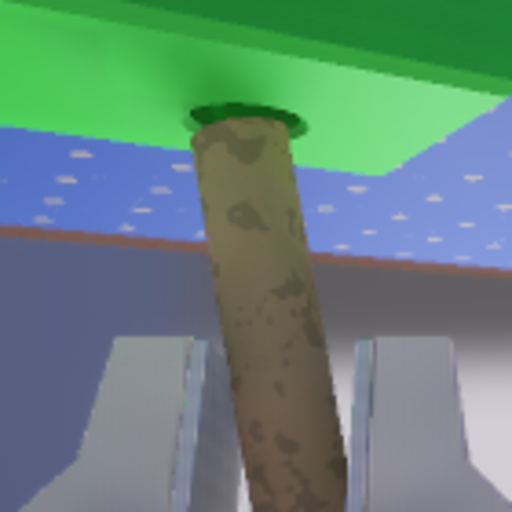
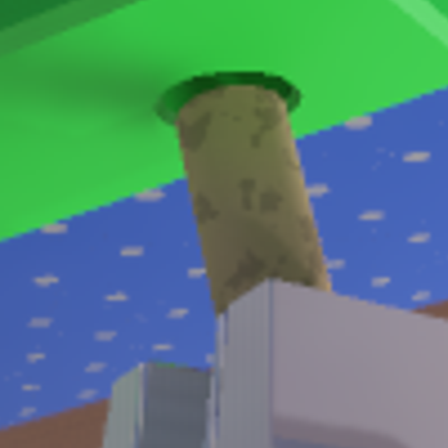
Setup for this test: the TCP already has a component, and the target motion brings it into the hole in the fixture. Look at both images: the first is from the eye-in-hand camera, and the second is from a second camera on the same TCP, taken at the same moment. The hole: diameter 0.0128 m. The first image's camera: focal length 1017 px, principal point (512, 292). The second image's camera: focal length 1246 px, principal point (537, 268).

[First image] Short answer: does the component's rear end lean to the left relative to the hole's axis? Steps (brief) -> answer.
Tip at (239, 136)
30 mm back along its center line: (282, 382)
If it were straight, that would be at (234, 388)
The difference has a component of 47.0 px to the right
At about 9.03 px/mm, that's 47.0 / 9.03 = 5.2 mm
Its rear end leans asin(5.2 / 30) = 10° that way, so its tip points to the left
Answer: no
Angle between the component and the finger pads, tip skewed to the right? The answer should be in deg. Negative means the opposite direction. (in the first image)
-12
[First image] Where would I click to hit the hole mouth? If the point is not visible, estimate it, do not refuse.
(245, 125)
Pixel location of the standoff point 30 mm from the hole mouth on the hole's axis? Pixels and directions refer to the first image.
(241, 377)
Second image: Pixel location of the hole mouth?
(229, 103)
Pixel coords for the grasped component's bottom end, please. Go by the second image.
(231, 118)
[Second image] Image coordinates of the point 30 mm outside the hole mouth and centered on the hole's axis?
(265, 387)
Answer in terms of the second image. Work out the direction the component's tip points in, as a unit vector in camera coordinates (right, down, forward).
[-0.29, -0.87, 0.40]
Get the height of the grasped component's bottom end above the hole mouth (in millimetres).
1.2
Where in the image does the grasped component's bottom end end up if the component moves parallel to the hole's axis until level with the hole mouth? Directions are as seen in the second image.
(230, 107)
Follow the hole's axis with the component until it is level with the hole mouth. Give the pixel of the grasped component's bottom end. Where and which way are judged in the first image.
(239, 126)
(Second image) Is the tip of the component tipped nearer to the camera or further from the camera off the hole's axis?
further
